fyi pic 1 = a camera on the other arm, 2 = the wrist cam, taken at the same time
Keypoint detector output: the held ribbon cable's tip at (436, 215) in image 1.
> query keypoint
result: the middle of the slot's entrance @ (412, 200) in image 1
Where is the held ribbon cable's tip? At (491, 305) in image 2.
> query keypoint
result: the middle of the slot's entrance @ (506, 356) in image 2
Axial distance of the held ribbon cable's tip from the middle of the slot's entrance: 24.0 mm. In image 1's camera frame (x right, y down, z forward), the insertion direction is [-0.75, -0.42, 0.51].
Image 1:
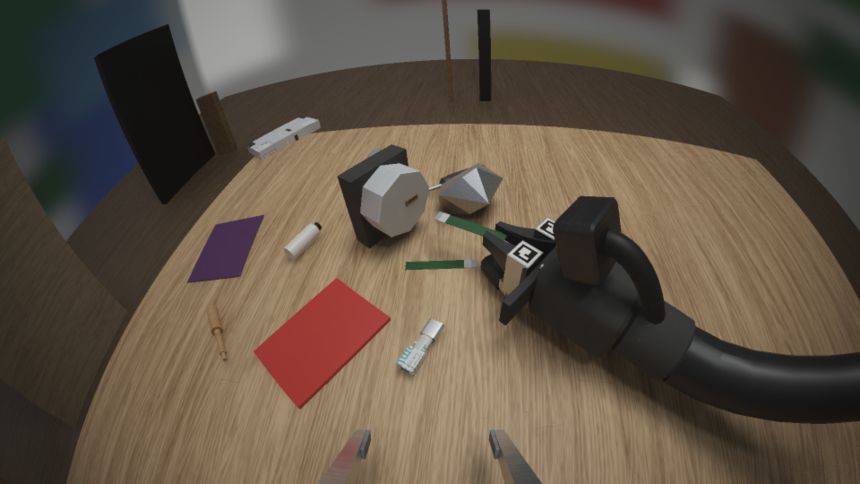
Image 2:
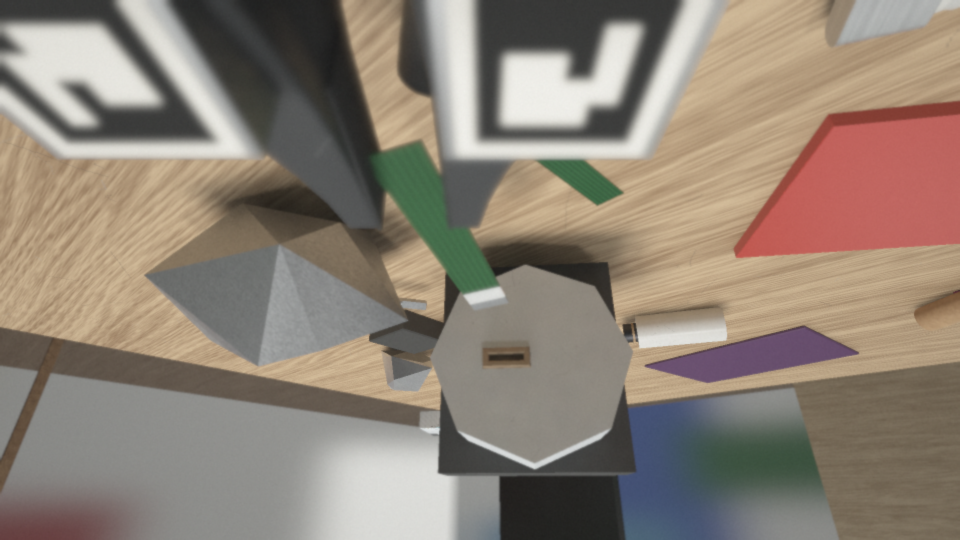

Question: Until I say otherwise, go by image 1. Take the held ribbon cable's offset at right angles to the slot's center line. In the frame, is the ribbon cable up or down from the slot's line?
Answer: It's down from the line in the frame.
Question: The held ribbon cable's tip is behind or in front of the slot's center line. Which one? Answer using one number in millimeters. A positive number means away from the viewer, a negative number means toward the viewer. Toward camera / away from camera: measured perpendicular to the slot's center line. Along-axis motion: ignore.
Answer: 6.3
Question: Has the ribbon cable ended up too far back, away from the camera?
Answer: Yes
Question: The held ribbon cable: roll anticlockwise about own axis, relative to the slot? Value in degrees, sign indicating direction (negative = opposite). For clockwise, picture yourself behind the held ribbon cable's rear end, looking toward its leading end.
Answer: 7
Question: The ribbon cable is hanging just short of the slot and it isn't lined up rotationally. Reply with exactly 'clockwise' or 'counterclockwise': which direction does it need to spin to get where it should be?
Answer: clockwise
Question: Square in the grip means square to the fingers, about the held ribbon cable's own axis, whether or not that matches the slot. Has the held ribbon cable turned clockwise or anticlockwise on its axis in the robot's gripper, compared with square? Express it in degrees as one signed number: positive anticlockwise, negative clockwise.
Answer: 7
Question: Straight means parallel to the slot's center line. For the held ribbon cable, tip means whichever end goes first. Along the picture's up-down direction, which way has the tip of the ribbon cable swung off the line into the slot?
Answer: Downward
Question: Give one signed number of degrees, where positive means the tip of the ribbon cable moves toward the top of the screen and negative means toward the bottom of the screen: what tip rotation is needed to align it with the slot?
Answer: 6
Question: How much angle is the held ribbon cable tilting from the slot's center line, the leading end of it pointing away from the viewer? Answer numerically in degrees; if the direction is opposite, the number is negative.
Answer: -6
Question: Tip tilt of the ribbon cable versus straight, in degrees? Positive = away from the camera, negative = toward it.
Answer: -6°
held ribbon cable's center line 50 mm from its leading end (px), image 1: (493, 235)
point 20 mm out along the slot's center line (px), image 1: (430, 208)
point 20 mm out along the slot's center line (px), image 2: (501, 334)
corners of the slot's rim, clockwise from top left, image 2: (488, 353), (523, 352), (523, 359), (488, 360)
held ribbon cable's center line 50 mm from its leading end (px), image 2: (416, 188)
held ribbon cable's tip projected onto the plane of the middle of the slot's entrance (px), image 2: (498, 335)
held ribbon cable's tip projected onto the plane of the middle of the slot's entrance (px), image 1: (415, 204)
